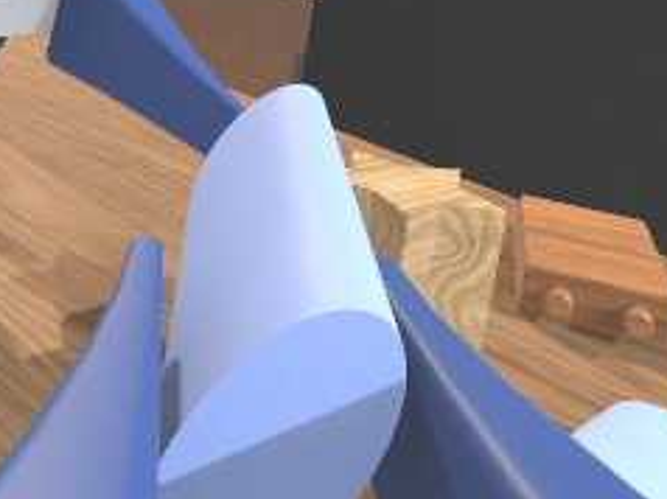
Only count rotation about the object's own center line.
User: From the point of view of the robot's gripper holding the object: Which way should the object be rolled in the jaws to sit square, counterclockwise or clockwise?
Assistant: counterclockwise
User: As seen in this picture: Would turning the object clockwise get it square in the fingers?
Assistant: no
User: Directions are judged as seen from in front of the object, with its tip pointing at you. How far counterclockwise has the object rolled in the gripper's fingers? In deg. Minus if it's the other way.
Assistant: +29
